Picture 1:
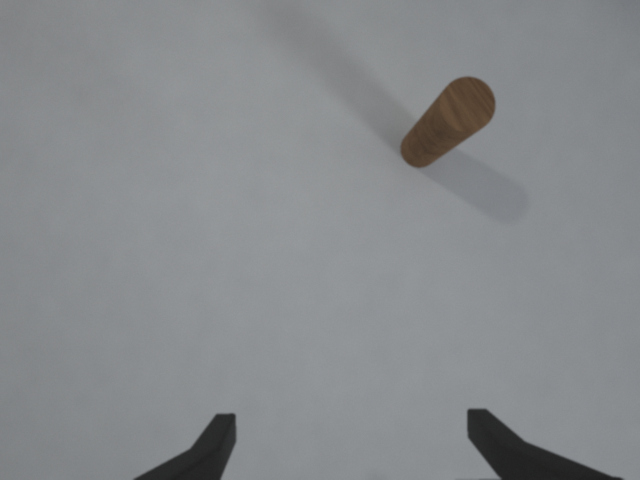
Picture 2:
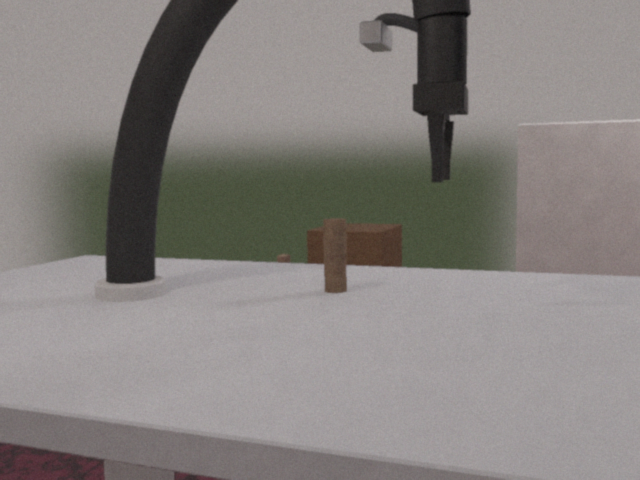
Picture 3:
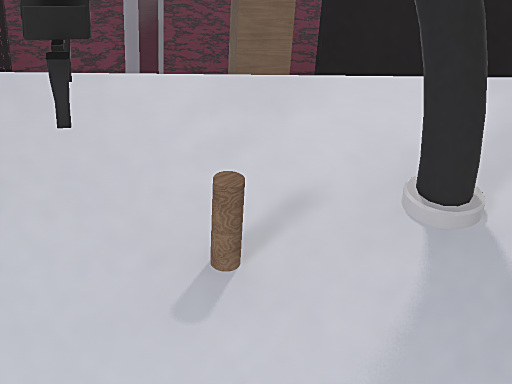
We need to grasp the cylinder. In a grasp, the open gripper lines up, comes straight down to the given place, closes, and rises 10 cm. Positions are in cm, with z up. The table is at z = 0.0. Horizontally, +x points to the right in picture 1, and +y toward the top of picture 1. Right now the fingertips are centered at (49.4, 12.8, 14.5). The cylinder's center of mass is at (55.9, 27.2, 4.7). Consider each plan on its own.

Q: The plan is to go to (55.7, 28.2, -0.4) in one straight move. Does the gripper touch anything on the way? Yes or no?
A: Yes

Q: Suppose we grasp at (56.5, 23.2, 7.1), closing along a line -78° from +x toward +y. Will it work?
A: No

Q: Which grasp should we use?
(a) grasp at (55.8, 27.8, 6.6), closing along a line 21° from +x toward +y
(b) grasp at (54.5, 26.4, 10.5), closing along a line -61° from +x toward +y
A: (a)
